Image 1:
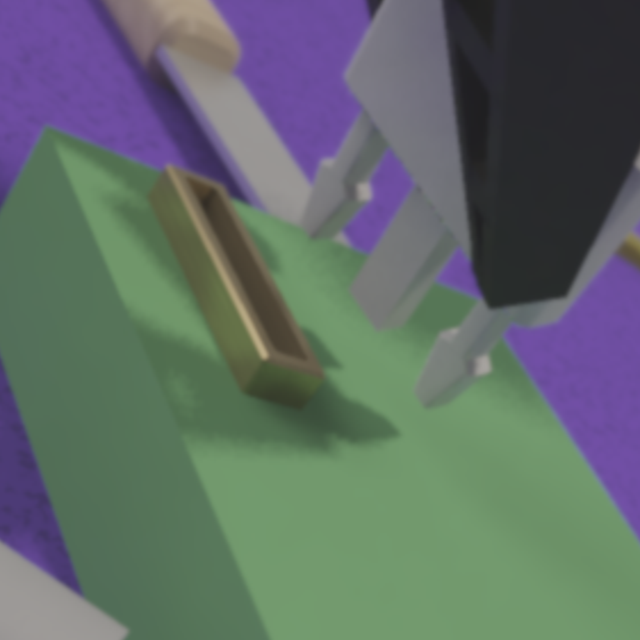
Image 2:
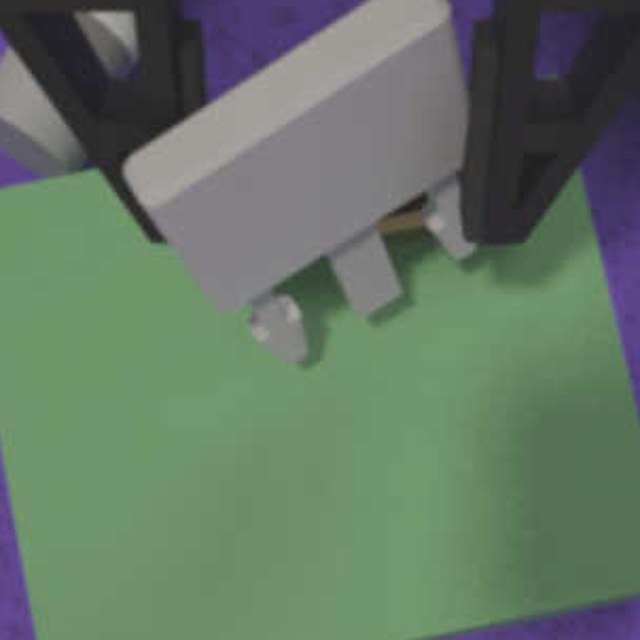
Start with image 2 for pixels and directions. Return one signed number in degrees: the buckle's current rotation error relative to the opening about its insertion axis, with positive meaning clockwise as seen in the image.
-18
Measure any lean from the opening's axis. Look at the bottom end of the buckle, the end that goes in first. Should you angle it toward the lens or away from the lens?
away
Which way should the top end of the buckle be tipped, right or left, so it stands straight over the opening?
It should be tipped right.
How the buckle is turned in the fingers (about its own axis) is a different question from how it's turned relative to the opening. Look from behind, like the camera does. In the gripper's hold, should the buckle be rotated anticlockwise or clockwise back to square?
It should be rotated clockwise by 28 degrees.
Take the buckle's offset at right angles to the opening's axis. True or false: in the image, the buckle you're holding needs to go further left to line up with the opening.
False
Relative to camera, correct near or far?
Far
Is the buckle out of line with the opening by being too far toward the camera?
Yes
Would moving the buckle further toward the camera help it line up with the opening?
No
